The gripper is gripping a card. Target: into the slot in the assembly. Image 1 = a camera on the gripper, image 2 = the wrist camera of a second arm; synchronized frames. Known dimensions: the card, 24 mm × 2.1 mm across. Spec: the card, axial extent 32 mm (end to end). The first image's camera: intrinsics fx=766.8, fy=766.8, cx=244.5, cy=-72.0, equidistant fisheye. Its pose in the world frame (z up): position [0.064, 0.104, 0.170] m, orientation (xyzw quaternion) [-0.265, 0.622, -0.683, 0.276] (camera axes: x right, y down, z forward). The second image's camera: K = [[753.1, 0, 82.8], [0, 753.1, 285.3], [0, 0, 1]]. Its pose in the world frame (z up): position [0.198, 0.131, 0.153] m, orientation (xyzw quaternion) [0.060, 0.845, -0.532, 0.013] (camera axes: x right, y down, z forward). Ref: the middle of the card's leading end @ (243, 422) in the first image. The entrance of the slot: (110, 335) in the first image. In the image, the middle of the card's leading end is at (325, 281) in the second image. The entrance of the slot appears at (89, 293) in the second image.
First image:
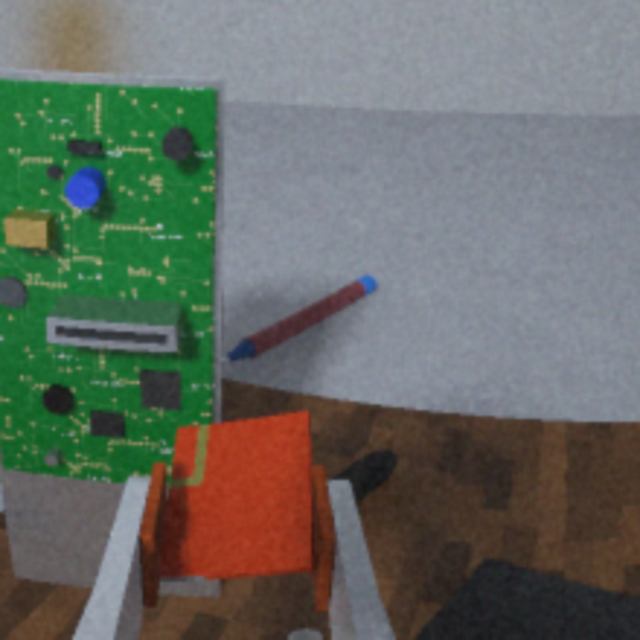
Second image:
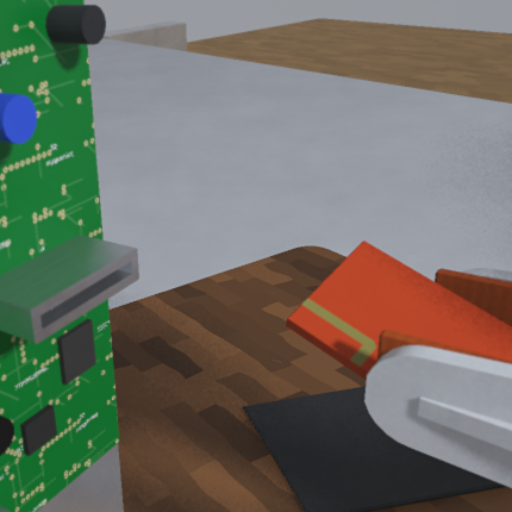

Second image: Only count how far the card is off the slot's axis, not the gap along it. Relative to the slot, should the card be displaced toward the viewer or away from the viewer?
Toward the viewer
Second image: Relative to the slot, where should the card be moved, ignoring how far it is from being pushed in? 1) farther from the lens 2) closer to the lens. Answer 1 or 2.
2
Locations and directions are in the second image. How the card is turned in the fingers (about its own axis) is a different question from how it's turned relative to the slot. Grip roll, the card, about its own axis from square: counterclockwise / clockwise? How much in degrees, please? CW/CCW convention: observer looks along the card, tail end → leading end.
counterclockwise, 17°
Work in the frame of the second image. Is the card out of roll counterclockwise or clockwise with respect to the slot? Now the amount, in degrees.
counterclockwise, 17°
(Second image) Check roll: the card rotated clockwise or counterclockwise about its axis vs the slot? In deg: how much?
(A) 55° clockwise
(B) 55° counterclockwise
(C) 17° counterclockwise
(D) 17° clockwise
C
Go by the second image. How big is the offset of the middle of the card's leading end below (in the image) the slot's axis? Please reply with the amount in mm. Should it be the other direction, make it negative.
-12.4
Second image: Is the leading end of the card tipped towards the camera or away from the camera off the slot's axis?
towards
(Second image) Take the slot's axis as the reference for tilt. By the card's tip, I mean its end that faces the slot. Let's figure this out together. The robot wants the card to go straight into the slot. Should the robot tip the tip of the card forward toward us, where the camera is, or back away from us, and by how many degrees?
Back away from us, 10 degrees.
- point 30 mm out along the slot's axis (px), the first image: (83, 402)
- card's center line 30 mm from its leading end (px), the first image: (235, 565)
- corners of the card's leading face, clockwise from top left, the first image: (177, 426), (308, 409), (311, 416), (181, 433)
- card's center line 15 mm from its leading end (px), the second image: (402, 329)
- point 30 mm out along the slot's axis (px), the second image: (243, 339)
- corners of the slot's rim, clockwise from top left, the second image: (40, 315), (131, 261), (132, 273), (42, 329)
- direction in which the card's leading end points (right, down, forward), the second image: [-0.72, -0.54, 0.43]
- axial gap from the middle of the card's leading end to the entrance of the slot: 29.9 mm
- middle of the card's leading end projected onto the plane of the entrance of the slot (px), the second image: (182, 248)
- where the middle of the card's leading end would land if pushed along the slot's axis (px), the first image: (244, 351)
